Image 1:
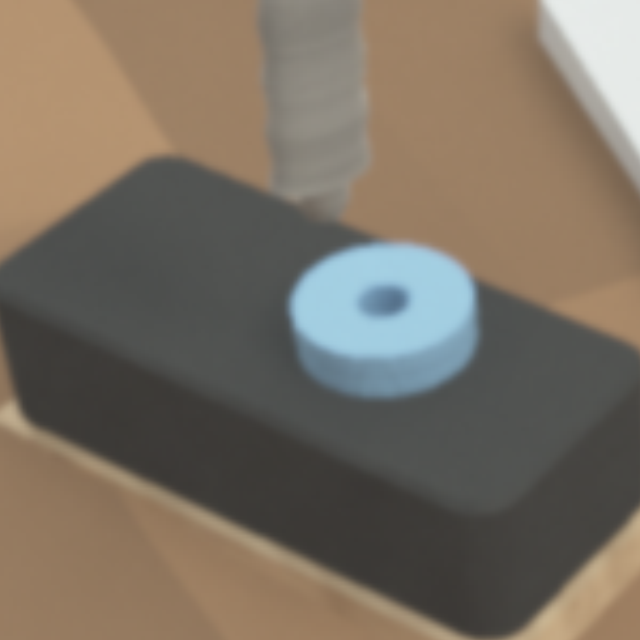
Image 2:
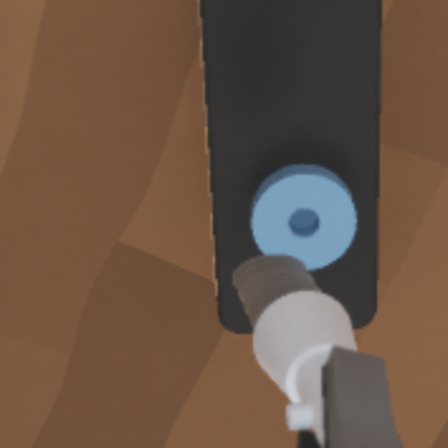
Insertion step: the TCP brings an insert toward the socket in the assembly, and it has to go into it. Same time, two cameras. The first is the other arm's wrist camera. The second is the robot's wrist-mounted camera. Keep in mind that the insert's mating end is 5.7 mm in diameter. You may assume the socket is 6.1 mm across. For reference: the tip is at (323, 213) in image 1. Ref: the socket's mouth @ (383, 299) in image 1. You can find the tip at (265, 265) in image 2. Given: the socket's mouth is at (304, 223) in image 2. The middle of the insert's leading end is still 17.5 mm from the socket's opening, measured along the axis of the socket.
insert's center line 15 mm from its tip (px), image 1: (314, 83)
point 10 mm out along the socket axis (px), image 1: (374, 229)
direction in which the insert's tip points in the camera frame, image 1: [-0.03, 0.84, 0.54]
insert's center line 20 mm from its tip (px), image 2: (287, 308)
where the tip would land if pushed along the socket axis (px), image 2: (262, 227)
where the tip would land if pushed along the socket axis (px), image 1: (340, 339)
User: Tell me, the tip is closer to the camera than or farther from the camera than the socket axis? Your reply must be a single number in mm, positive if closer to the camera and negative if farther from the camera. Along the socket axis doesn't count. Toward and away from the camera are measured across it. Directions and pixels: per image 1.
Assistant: 6.3
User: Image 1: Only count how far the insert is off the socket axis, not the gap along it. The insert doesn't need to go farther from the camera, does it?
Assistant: Yes, it does.
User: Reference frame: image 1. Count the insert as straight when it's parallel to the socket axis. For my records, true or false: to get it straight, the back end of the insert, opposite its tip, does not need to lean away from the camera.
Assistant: True
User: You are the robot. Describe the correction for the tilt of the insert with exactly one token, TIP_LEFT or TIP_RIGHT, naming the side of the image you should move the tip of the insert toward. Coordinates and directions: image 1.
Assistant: TIP_RIGHT
